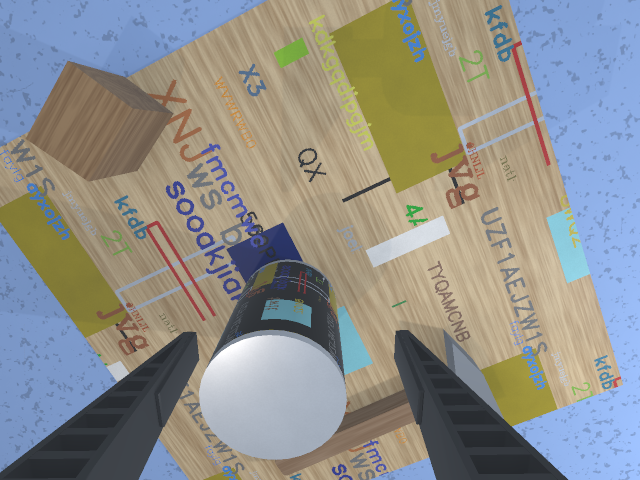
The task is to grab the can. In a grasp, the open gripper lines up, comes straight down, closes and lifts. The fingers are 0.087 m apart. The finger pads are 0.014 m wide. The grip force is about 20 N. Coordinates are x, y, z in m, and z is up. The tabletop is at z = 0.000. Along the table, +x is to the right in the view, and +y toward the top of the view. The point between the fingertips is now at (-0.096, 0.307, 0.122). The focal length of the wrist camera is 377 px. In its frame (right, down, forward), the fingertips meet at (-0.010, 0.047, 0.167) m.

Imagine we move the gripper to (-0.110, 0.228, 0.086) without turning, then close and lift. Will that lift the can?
No

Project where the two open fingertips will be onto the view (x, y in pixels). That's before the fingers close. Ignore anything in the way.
(205, 430) and (353, 428)

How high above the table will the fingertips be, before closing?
0.086 m

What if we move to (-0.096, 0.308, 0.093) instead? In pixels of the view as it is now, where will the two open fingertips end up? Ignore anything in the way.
(214, 312) and (383, 311)

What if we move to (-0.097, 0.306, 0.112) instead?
(201, 336) and (387, 335)
